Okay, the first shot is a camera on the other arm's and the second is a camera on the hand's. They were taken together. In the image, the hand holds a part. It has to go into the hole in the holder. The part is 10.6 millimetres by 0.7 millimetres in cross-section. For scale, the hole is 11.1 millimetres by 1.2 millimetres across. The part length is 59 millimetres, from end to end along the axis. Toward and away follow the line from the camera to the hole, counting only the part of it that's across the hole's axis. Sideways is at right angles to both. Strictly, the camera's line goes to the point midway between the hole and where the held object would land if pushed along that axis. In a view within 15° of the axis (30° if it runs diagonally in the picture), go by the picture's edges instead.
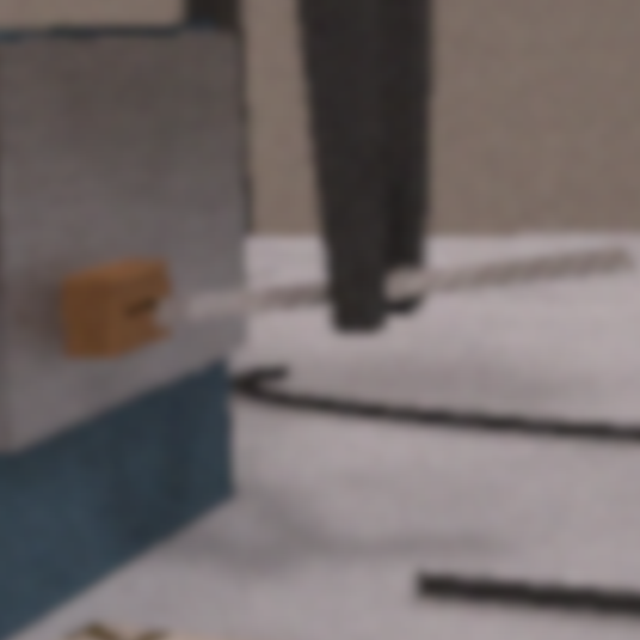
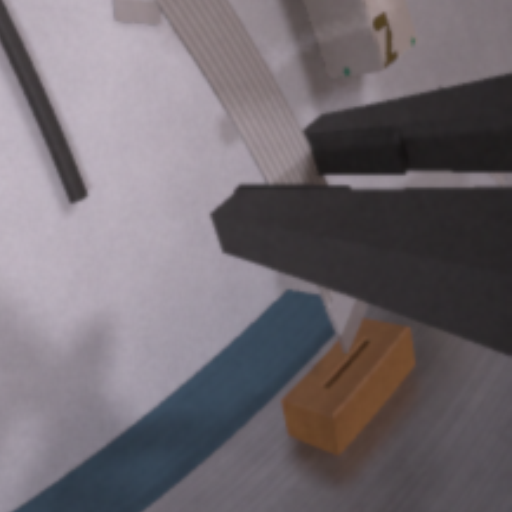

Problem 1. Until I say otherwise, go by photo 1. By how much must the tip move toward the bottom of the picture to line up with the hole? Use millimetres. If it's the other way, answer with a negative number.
-0.5

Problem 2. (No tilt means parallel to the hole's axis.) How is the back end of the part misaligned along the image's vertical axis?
Tilted up

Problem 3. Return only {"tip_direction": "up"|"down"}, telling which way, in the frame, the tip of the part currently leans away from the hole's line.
{"tip_direction": "down"}

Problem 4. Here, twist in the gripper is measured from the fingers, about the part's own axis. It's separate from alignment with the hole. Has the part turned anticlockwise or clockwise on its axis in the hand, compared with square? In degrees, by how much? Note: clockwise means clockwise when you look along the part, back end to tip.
9 degrees anticlockwise

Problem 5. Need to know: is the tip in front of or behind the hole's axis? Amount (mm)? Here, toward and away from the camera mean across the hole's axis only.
4.1 mm in front

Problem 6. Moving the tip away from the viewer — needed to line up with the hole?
yes

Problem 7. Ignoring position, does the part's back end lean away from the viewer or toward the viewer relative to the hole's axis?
away

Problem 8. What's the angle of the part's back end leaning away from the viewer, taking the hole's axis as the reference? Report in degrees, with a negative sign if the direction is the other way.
16
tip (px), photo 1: (159, 312)
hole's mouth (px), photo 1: (143, 308)
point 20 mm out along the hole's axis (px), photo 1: (288, 310)
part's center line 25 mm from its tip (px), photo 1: (354, 289)
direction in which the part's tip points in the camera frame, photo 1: [-0.98, 0.13, 0.16]
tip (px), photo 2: (359, 321)
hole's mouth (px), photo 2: (347, 362)
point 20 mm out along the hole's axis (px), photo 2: (319, 236)
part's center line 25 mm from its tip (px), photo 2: (304, 195)
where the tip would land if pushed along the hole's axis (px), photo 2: (363, 344)
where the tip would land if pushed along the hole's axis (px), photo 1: (130, 311)
